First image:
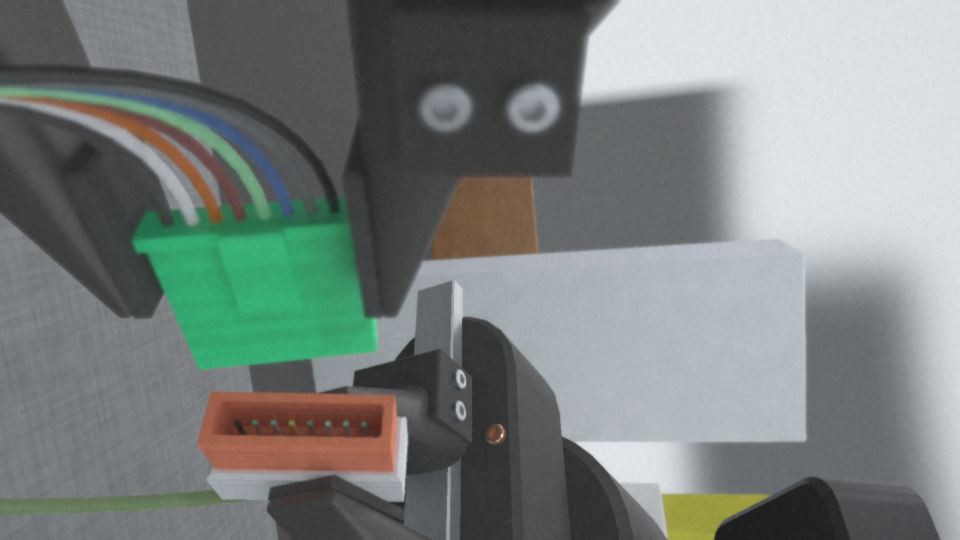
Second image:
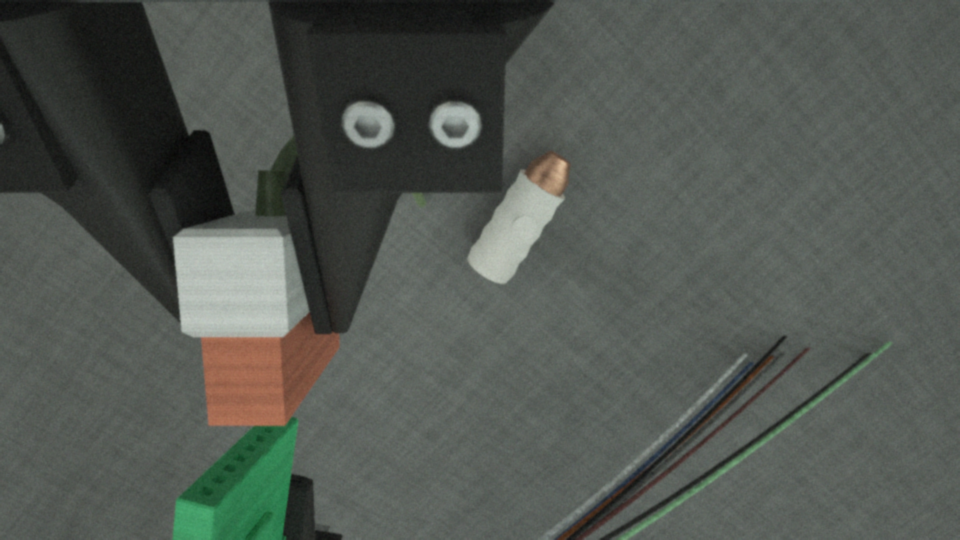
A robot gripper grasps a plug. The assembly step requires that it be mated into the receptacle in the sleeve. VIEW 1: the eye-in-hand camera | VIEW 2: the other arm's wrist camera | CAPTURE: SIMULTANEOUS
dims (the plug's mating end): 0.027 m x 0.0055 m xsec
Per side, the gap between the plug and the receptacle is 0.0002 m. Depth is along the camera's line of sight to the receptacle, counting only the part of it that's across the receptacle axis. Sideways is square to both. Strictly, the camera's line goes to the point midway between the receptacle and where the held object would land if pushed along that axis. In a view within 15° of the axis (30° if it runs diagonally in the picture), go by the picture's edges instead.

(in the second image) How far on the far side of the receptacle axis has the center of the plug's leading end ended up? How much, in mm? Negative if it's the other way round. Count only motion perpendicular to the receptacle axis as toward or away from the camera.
2.7

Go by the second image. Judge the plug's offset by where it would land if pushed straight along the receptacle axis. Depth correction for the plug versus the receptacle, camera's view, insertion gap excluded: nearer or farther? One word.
nearer

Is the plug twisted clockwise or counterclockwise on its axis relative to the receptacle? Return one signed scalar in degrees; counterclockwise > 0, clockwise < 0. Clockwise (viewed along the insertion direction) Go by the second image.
7

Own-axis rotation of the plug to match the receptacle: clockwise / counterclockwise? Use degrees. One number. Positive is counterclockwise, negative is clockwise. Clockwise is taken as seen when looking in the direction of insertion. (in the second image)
-7

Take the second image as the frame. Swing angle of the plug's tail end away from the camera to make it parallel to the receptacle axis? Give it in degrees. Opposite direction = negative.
-7

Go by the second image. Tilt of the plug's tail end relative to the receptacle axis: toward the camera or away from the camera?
away

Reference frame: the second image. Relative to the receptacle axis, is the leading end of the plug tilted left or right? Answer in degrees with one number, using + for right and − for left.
9

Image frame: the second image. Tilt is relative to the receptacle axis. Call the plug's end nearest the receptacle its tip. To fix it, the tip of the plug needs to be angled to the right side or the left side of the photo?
It needs to be angled to the left side.

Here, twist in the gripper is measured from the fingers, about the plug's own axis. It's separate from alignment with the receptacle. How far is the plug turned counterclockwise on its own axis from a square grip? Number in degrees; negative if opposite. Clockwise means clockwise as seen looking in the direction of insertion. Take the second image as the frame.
8
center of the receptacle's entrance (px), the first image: [299, 419]
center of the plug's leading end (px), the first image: [290, 348]
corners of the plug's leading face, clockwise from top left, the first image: [204, 344], [376, 327], [377, 352], [198, 371]
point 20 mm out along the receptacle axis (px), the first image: [276, 360]
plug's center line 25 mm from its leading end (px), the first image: [254, 222]
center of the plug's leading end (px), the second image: [245, 452]
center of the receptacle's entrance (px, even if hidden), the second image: [284, 379]
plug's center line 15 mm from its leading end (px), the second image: [235, 538]
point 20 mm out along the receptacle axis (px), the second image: [292, 506]
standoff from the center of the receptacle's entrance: 11.6 mm
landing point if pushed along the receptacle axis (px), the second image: [240, 378]
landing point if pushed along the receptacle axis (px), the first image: [302, 382]

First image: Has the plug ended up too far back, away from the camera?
Yes
